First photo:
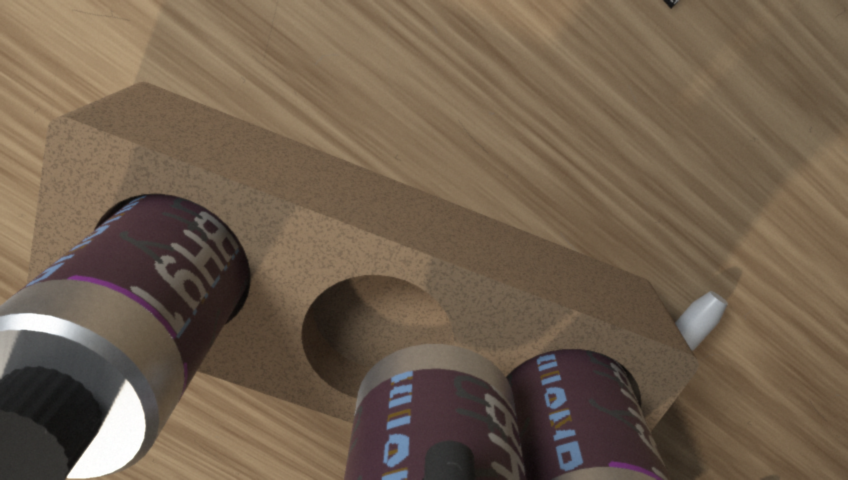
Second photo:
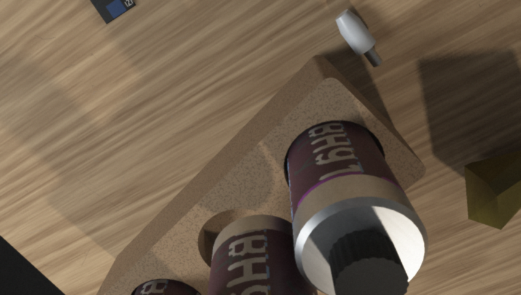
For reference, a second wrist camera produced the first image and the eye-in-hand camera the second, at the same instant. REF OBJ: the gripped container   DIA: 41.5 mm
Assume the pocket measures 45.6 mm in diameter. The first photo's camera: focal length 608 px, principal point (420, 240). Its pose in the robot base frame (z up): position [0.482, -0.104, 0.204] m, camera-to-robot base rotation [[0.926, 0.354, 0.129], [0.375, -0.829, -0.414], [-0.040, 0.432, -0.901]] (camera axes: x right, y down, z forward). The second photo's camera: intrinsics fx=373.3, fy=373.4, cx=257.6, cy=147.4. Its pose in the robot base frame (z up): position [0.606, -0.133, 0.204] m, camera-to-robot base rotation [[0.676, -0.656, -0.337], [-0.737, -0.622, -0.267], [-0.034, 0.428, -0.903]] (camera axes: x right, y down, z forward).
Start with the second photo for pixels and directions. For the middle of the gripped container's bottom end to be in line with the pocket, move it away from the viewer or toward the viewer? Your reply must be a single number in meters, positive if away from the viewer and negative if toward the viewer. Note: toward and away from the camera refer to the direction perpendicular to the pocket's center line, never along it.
+0.0157
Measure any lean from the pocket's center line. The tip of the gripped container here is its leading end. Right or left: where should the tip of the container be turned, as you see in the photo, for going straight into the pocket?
right
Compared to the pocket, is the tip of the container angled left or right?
Left.
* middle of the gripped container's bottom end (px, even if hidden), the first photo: (435, 400)
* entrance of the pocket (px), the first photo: (377, 341)
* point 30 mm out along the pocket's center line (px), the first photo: (365, 411)
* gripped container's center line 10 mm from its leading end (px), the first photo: (435, 428)
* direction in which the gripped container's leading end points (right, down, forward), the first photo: [0.03, -0.48, 0.87]
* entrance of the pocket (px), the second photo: (242, 245)
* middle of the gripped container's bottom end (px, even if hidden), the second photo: (260, 250)
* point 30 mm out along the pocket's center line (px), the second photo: (237, 291)
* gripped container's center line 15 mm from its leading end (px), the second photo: (261, 275)
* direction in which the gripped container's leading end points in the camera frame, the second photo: [-0.03, -0.43, 0.90]
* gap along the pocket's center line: 0.0206 m
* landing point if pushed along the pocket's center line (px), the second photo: (261, 222)
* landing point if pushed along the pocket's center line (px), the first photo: (436, 354)
